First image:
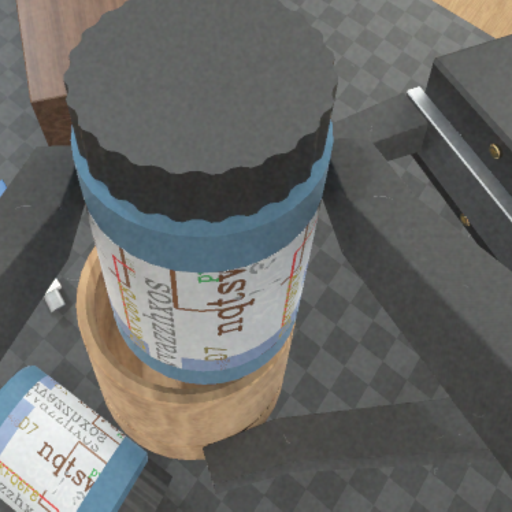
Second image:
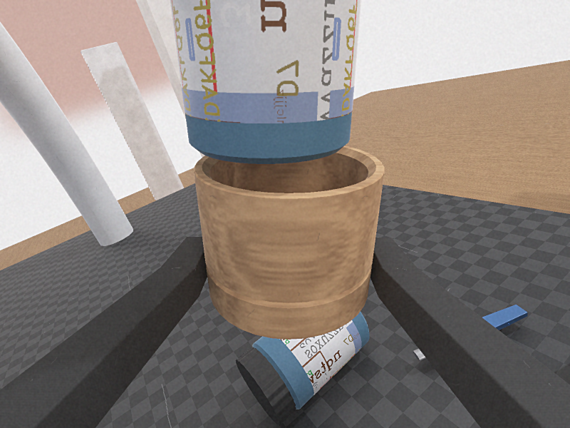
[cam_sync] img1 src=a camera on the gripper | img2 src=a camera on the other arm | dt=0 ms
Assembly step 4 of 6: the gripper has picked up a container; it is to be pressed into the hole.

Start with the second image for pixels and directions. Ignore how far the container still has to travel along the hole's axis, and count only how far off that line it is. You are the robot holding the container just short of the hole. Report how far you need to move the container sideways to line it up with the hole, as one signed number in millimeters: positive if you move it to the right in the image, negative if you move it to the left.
+5.6 mm
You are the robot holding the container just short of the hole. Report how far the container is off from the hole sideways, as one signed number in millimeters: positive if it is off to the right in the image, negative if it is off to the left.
-5.6 mm
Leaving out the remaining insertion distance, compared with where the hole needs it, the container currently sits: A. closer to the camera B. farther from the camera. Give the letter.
A
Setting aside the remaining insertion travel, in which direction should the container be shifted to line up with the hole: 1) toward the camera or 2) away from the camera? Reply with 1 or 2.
2
